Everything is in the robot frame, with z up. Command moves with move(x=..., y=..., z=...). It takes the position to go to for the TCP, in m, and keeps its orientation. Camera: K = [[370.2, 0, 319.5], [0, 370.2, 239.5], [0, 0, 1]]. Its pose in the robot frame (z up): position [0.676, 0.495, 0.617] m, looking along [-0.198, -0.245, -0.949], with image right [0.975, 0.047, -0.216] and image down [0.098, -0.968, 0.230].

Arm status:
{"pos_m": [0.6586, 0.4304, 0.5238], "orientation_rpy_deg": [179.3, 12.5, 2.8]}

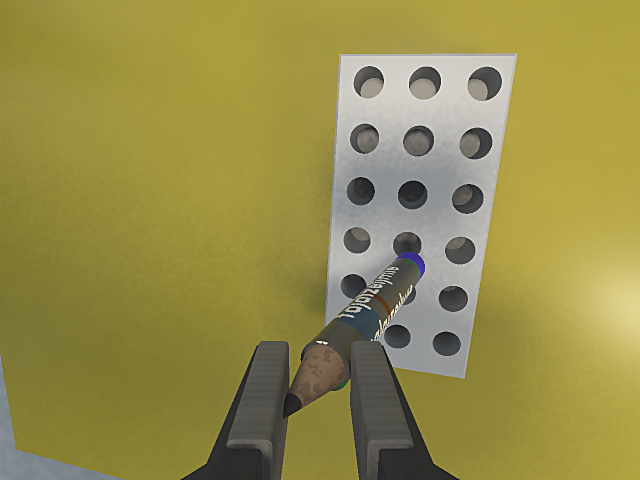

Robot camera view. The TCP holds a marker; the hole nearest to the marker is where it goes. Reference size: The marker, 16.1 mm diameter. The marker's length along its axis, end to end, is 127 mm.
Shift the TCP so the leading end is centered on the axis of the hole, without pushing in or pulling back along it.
move(x=0.6569, y=0.4332, z=0.5238)
